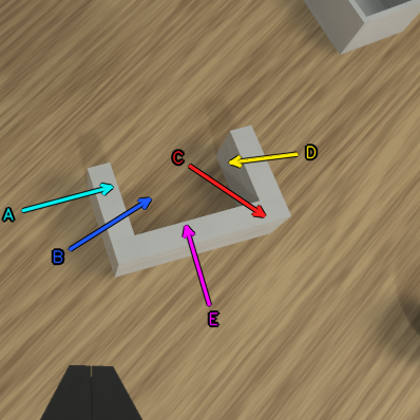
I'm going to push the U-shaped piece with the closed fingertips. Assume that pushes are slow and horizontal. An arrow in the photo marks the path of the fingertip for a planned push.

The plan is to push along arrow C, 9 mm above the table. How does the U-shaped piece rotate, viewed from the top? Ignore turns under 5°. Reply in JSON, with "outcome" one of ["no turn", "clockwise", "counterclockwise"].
{"outcome": "clockwise"}
